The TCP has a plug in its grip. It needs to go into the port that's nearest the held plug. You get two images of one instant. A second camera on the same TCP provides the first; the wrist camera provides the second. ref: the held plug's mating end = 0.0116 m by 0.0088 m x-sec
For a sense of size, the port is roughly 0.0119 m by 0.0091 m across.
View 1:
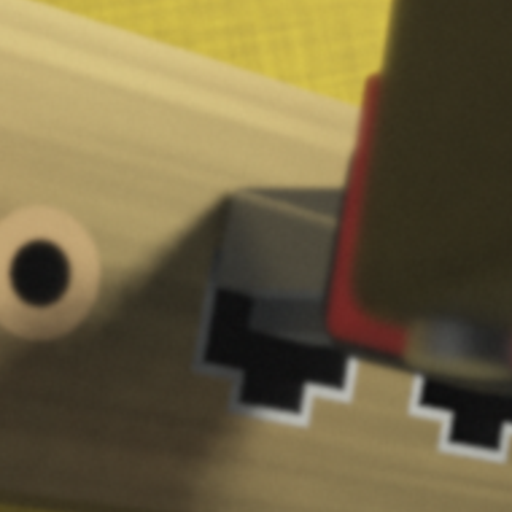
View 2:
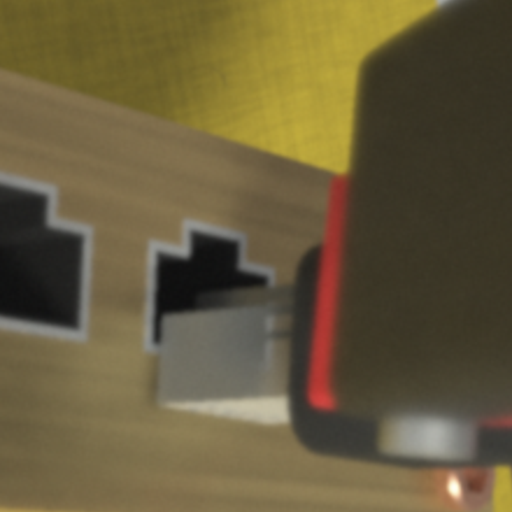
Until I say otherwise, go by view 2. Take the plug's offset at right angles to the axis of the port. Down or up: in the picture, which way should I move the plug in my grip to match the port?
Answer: up
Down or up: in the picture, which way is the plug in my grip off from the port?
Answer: down
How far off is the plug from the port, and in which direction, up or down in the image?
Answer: 4.8 mm down
